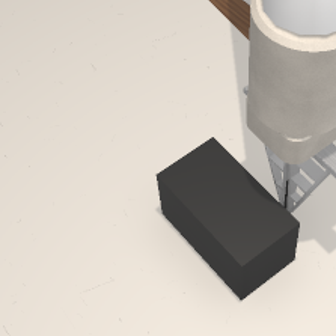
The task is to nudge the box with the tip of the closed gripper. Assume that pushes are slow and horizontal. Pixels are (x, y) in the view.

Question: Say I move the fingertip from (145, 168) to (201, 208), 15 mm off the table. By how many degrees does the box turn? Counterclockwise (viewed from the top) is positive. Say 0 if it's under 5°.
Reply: 0
